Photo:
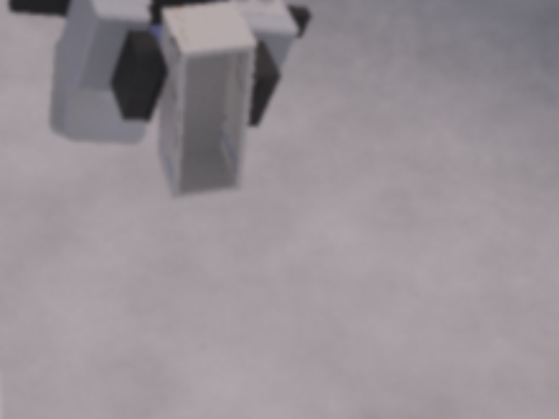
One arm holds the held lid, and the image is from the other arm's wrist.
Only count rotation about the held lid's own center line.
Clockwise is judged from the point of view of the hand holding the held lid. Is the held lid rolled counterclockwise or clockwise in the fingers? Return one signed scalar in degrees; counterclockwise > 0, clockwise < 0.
-15
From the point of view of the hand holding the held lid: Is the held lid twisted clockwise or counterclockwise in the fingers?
clockwise
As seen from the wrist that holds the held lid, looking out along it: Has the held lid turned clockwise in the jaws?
yes
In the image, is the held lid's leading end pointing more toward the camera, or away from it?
toward
